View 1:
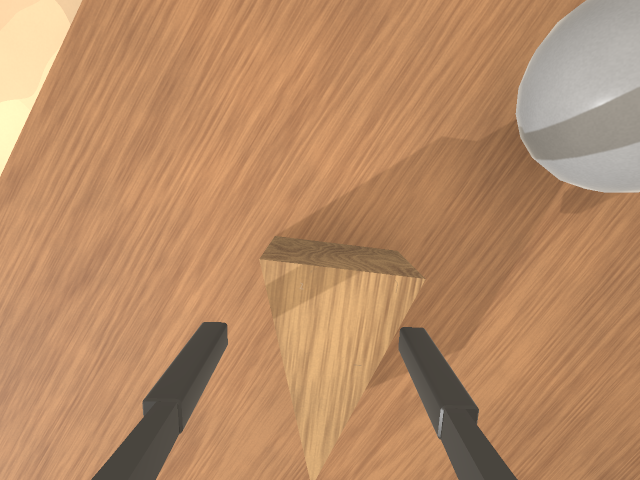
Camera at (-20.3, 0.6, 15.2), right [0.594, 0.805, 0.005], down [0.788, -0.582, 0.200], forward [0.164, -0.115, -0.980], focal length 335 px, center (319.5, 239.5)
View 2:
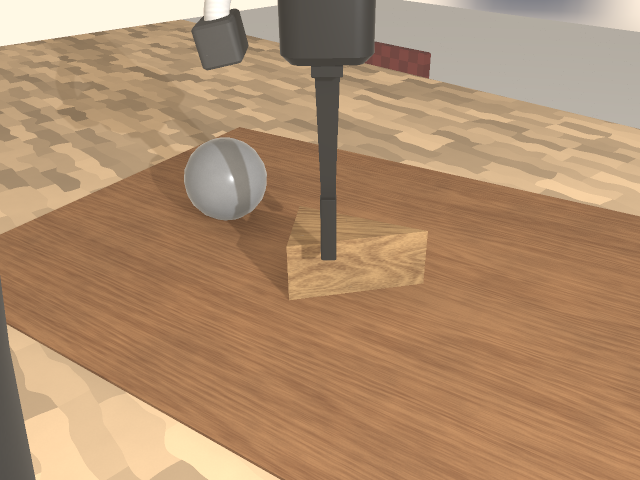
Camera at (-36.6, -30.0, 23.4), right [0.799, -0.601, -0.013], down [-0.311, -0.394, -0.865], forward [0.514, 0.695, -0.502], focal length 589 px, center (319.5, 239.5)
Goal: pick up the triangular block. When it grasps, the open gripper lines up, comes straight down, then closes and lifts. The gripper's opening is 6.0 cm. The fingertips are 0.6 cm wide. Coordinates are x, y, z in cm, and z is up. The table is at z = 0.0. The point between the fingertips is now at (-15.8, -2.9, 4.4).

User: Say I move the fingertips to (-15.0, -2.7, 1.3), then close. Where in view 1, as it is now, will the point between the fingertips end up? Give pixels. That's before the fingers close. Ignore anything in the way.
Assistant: (328, 314)

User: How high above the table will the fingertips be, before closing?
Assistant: 1.3 cm

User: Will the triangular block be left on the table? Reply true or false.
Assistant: false
